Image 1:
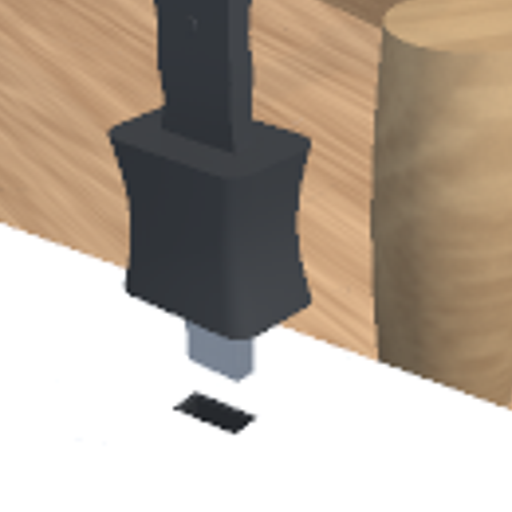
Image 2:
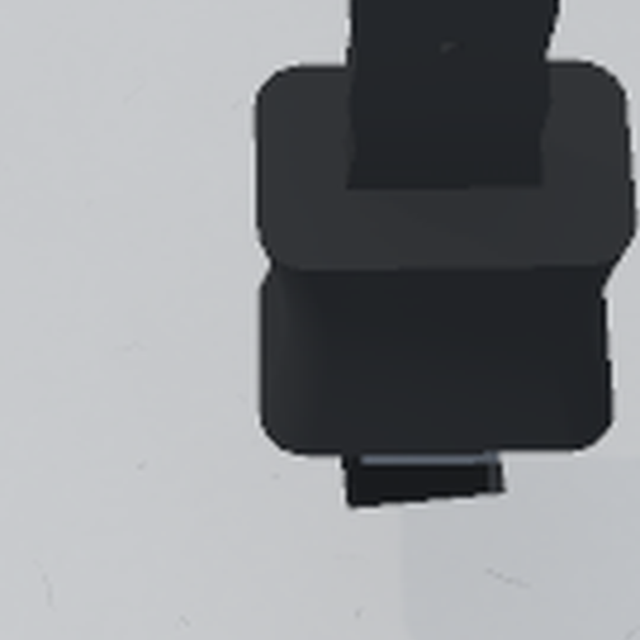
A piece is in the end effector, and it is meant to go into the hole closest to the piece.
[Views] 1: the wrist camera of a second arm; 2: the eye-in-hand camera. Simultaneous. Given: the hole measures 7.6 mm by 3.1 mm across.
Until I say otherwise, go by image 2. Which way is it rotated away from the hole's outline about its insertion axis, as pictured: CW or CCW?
CW

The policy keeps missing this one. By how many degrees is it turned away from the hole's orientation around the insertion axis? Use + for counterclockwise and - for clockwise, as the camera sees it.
-5°

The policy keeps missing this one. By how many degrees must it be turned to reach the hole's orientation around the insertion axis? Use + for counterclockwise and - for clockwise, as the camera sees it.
5°

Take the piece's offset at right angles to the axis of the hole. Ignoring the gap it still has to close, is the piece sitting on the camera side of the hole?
Yes

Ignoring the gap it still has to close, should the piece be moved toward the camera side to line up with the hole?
No

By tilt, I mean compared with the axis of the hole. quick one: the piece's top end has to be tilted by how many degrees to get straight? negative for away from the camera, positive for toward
-2°

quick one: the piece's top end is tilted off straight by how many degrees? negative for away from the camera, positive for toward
+2°
